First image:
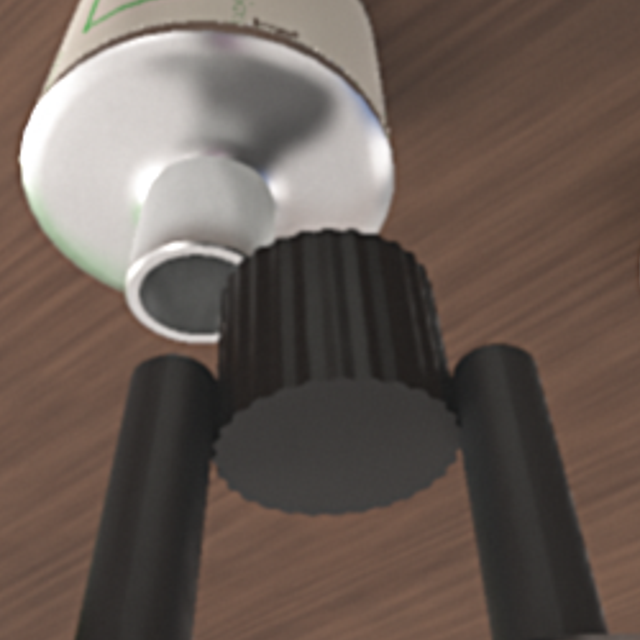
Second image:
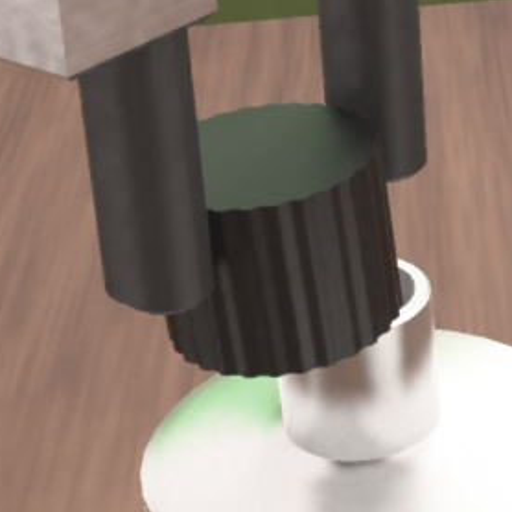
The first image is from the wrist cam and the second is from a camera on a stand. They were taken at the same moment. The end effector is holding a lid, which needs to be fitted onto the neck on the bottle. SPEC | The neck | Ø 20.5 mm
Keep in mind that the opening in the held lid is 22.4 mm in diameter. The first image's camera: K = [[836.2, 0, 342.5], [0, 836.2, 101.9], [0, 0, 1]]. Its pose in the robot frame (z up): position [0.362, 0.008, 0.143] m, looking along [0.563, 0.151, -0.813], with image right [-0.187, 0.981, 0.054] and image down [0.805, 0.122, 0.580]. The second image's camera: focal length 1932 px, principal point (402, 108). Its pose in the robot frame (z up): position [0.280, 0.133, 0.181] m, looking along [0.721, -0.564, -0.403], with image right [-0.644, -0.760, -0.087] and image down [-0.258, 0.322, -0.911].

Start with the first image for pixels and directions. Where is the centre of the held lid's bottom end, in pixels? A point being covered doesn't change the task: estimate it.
(327, 302)

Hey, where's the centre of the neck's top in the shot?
(199, 296)

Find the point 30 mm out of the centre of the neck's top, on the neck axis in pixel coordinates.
(176, 506)

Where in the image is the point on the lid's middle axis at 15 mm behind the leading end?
(335, 406)

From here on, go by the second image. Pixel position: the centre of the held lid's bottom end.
(286, 314)

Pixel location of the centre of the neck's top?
(349, 292)

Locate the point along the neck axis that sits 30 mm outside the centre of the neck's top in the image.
(324, 72)

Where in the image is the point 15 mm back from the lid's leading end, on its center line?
(266, 199)

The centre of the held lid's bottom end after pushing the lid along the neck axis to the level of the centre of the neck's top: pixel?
(293, 369)

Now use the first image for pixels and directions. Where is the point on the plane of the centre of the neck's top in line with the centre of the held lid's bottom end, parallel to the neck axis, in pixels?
(324, 259)

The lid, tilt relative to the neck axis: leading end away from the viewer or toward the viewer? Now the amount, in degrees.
1° toward

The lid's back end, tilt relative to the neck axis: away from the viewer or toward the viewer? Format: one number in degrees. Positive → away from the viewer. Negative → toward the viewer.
+1

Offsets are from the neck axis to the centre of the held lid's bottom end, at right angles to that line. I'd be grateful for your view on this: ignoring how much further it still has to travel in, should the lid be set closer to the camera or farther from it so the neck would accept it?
farther

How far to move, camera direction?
8 mm away from the camera.

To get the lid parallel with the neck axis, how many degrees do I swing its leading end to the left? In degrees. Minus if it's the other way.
-1

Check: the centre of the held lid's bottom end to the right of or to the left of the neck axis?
Right

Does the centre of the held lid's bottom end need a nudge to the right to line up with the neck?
No
